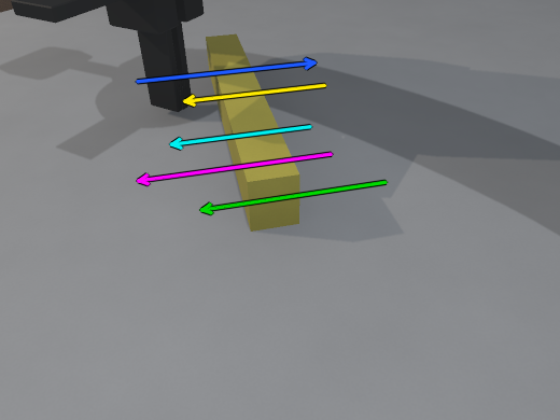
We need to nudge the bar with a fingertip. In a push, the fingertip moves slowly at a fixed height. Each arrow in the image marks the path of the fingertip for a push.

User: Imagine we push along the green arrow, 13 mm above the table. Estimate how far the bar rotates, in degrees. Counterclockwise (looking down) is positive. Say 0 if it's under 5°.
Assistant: -23
